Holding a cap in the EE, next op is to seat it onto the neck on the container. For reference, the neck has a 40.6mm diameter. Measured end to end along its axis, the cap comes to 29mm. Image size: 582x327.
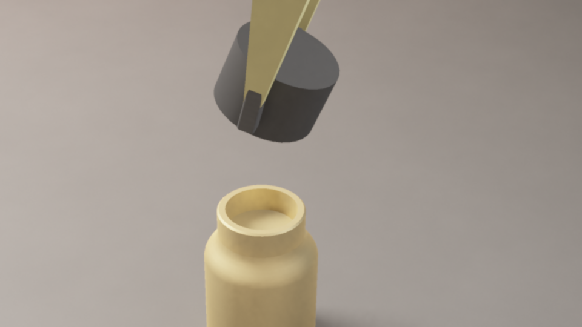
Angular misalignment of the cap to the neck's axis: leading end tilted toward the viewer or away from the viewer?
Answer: Away
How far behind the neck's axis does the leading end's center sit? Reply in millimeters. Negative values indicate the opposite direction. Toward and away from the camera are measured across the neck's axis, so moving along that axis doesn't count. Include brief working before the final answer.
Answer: Leading end at (263, 107), neck at (261, 208)
Gap along the axis ≈ 52.5 mm
Pushed straight on, it lands at (263, 207)
Its miss has a component of 0.9 px away from the viewer
Scale that way ≈ 1.25 px/mm
Offset = 0.9 / 1.25 = 0.7 mm
Answer: 0.7
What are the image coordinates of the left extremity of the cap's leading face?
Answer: (213, 91)
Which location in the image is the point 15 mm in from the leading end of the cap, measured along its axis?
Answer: (276, 80)
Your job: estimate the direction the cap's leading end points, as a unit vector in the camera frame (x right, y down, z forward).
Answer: [-0.37, 0.72, 0.59]
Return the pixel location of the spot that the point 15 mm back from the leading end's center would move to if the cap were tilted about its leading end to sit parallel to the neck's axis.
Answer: (263, 76)
